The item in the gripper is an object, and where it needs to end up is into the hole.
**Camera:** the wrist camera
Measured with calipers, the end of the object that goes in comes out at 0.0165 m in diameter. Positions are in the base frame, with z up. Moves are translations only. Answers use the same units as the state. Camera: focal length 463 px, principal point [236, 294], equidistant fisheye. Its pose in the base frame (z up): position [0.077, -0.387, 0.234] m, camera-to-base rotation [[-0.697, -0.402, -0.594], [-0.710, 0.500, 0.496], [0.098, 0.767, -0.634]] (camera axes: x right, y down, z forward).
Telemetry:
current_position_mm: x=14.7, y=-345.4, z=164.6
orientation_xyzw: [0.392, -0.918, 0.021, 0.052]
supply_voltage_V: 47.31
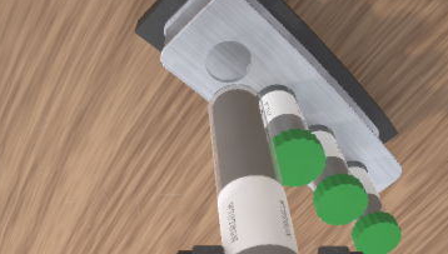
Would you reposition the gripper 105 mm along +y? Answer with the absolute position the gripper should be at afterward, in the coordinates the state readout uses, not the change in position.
x=14.7, y=-240.4, z=164.6
